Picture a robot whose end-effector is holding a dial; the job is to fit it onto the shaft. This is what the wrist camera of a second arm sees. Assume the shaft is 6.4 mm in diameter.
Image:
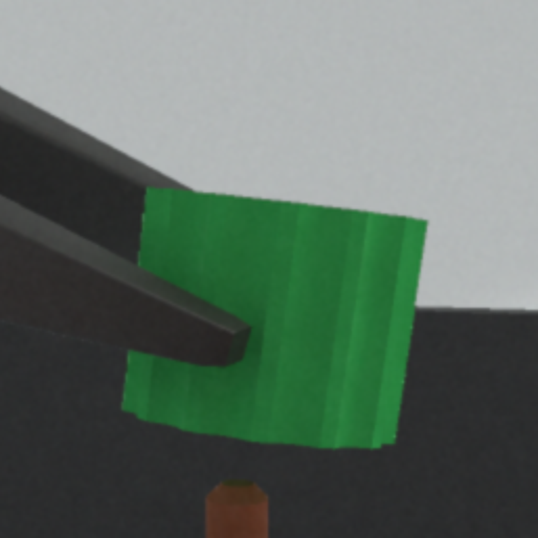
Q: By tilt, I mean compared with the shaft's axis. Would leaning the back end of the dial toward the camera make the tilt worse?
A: No

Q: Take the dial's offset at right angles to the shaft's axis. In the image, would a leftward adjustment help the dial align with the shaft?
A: Yes

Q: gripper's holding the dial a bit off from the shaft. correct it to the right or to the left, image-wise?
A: to the left

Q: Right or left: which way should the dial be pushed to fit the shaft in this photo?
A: It should be pushed to the left.

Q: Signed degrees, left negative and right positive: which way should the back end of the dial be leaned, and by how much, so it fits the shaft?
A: -6.3°

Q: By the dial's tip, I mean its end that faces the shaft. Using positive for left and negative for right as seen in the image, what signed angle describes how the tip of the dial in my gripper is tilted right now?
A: 6.3°
